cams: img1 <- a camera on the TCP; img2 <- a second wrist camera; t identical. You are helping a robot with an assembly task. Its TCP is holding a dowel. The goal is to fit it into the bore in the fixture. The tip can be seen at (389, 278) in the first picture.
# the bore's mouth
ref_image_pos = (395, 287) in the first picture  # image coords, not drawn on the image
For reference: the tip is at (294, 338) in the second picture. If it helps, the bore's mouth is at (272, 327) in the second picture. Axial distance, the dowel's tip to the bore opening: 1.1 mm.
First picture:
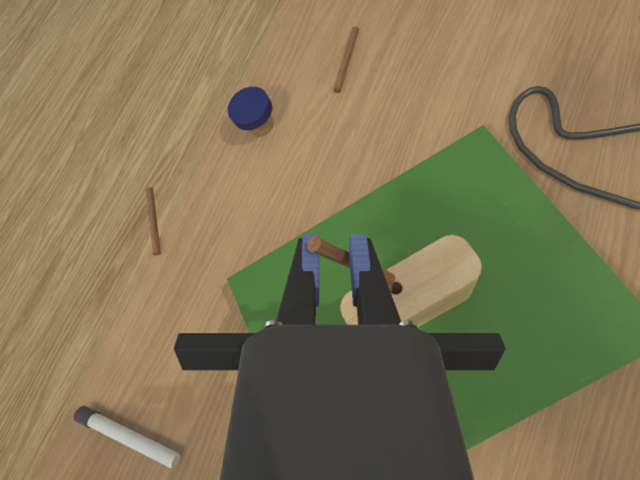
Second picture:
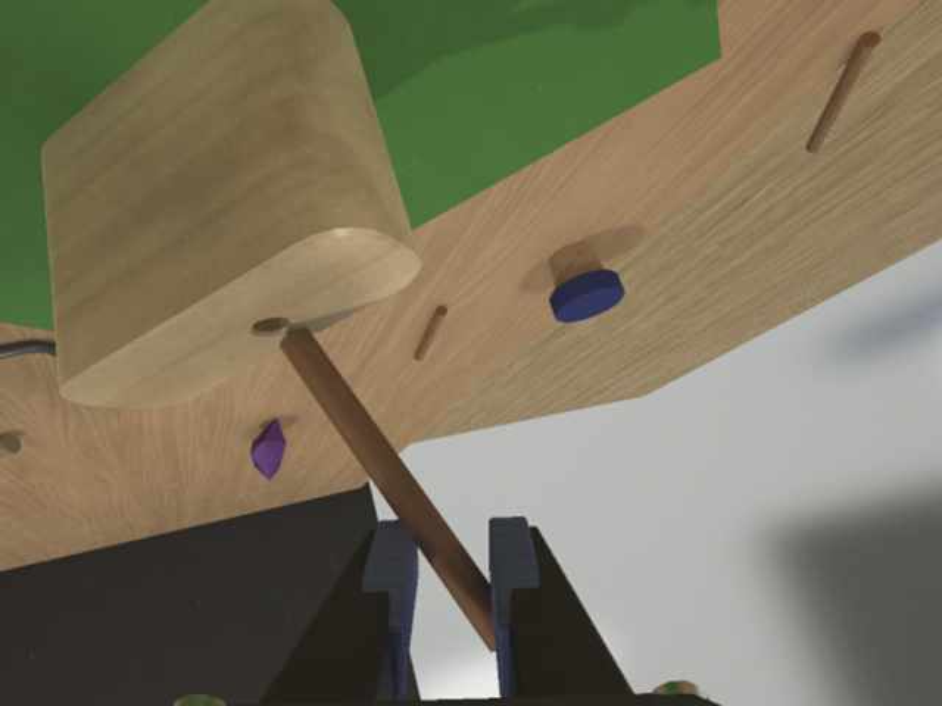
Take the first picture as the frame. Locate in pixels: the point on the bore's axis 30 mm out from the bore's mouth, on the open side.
(388, 271)
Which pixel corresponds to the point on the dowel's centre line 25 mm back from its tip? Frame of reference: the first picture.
(361, 265)
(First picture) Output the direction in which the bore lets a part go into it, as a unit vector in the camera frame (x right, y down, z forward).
[0.26, 0.31, 0.91]
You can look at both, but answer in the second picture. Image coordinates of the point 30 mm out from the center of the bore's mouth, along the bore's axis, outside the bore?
(310, 515)
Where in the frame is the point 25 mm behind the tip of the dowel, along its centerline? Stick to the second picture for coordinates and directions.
(380, 460)
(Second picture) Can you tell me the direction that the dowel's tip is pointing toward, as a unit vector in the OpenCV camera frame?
[-0.60, -0.76, 0.23]
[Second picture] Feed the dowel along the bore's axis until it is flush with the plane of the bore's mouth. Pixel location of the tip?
(293, 332)
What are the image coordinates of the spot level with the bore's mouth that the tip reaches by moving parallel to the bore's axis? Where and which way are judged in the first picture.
(389, 279)
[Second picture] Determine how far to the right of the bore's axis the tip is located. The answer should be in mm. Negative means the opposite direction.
3
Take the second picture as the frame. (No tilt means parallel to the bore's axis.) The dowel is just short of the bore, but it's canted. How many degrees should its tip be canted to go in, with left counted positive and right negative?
-20°
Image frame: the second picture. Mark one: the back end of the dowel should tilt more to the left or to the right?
left
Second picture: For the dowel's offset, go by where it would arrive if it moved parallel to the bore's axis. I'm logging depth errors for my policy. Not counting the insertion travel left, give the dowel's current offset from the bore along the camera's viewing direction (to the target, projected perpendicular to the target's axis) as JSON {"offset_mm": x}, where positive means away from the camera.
{"offset_mm": 3}
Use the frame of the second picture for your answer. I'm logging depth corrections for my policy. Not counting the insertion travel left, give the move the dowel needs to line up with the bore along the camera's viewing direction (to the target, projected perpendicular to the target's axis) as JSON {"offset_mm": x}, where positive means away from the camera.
{"offset_mm": -3}
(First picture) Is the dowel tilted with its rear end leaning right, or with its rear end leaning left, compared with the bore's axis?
Left
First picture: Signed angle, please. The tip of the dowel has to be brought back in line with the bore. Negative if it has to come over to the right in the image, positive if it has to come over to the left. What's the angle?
20°
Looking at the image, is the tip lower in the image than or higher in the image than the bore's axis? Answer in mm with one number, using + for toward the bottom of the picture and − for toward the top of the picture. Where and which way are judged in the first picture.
-4
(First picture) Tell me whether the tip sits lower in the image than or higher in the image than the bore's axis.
Higher
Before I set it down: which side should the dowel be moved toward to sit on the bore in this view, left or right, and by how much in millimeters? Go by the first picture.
Right, 2 millimeters
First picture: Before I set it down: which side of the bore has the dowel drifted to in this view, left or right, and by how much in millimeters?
Left, 2 millimeters
